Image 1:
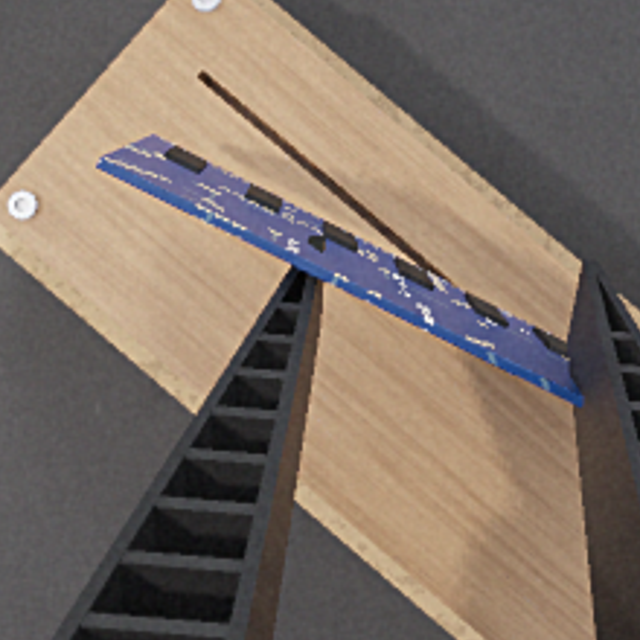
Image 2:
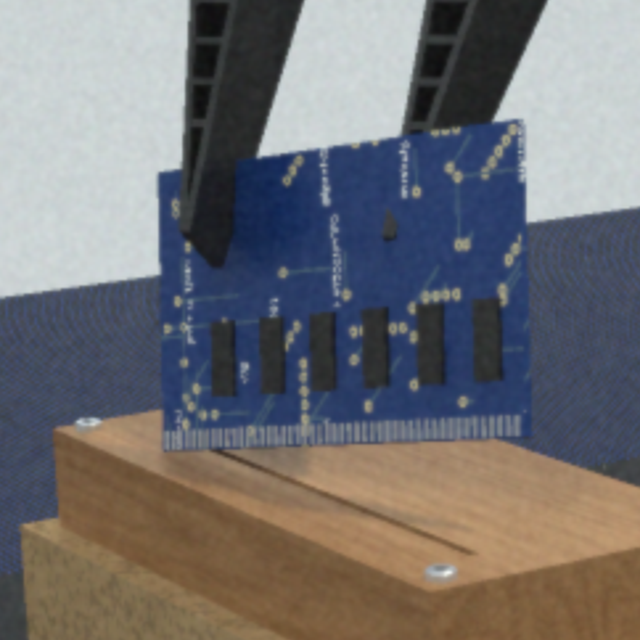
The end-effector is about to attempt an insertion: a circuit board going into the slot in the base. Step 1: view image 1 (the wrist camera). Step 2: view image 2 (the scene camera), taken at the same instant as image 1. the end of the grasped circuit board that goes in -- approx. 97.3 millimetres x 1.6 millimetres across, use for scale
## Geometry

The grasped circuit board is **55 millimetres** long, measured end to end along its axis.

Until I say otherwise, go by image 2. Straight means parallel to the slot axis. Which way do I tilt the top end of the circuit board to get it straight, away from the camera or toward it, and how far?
Toward the camera, 15 degrees
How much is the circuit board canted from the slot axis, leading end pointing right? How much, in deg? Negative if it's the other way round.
-2
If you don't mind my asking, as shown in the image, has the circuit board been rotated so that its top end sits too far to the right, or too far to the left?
Its top end sits 2° too far to the right.
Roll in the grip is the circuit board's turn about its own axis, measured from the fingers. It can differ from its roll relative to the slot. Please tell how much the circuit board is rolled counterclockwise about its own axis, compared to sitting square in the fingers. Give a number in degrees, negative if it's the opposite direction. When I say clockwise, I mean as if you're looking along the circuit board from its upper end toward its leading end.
-23
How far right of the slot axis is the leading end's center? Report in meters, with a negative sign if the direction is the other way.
0.0015
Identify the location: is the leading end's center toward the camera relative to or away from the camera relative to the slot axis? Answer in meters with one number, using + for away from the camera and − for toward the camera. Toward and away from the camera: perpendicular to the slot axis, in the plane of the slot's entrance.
0.0046
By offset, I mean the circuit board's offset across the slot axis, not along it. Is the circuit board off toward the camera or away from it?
away
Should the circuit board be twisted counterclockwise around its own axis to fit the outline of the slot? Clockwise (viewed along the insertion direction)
No
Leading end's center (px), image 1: (395, 259)
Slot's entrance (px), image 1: (393, 238)
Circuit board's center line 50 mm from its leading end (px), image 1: (421, 317)
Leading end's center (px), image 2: (335, 445)
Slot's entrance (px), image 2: (330, 496)
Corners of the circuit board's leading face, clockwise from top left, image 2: (171, 451), (515, 438), (521, 438), (177, 451)
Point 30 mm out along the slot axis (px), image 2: (321, 335)
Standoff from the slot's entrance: 0.0083 m
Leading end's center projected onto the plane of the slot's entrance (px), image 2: (337, 489)
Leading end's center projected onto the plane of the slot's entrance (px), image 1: (394, 263)
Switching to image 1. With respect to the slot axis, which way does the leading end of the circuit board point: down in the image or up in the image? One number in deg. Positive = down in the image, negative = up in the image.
-14
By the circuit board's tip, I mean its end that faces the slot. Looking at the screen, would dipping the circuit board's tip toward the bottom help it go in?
Yes
